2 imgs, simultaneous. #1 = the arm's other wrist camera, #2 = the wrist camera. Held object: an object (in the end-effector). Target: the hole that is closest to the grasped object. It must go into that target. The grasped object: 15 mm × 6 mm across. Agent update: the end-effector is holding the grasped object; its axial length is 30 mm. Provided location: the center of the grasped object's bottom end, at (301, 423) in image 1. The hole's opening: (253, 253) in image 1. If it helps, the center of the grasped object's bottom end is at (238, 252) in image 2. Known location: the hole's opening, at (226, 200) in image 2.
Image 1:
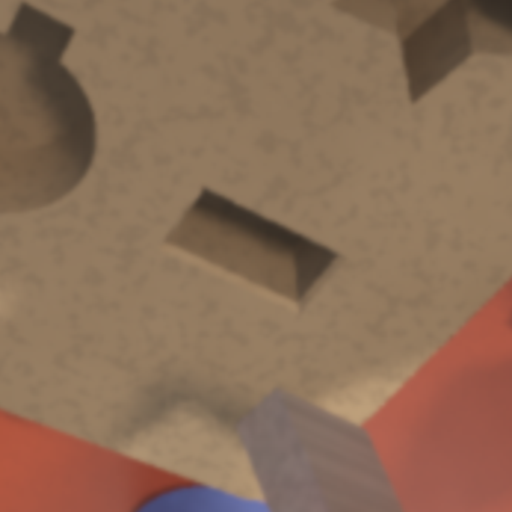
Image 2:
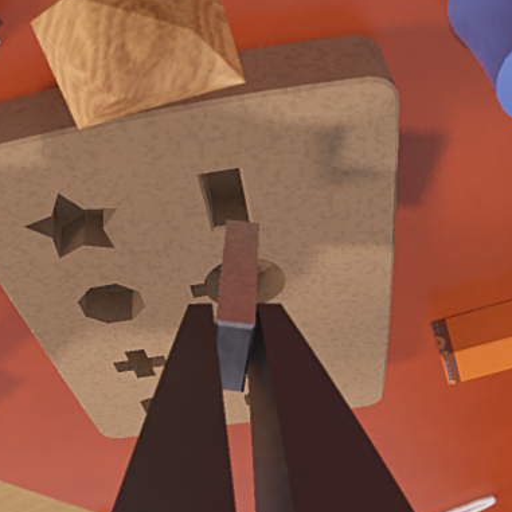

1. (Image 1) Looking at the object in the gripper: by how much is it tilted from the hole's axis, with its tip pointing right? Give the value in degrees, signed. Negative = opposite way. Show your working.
Tip at (301, 423)
10 mm back along its center line: (334, 500)
If it were straight, that would be at (306, 500)
The difference has a component of 28.2 px right
At about 10.05 px/mm, that's 28.2 / 10.05 = 2.8 mm
Its tail end leans asin(2.8 / 10) = 16° that way, so its tip points left
Answer: -16
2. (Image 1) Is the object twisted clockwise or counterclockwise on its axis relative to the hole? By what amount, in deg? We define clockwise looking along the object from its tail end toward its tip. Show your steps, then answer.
Across its tip, its midline runs from (284, 438) to (318, 408)
Matched to the hole, that would run from (288, 439) to (314, 407)
So it's rolled about 14° clockwise
Answer: clockwise, 14°
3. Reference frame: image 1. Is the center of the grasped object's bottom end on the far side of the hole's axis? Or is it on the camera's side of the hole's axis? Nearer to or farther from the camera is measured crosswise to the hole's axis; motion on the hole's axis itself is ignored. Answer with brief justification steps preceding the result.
Image 1: tip at (301, 423), hole at (253, 253)
Image 2: tip at (238, 252), hole at (226, 200)
Let g be the gap along the axis, d the offset away from image 1's camera, and s the offset to the right in image 1
s ≈ 4.1 mm
In image 1 it looks 16.9 mm out along the axis: 0.66 g + 0.75 d - 0.02 s = 16.9
In image 2 it looks 10.0 mm out along the axis: 0.72 g - 0.44 d - 0.53 s = 10.0
Solving: g = 20.0 mm, d = 5.0 mm
Answer: far side
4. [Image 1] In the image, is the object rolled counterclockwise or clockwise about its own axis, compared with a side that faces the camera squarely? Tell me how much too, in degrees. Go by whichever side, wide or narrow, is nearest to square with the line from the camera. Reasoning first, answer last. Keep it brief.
Across its tip, its midline runs from (284, 438) to (318, 408)
Square to the camera, that would run from (279, 433) to (323, 413)
So it's rolled about 27° counterclockwise
Answer: counterclockwise, 27°
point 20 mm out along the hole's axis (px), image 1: (259, 392)
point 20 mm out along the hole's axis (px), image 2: (234, 273)
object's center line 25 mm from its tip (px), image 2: (232, 340)
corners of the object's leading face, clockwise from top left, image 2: (229, 220), (256, 223), (248, 283), (222, 280)
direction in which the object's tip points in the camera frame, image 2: [0.13, -0.71, 0.70]
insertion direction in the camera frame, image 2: [-0.03, -0.87, 0.50]
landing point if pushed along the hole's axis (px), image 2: (229, 179)
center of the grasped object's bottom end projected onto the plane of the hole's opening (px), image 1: (292, 286)
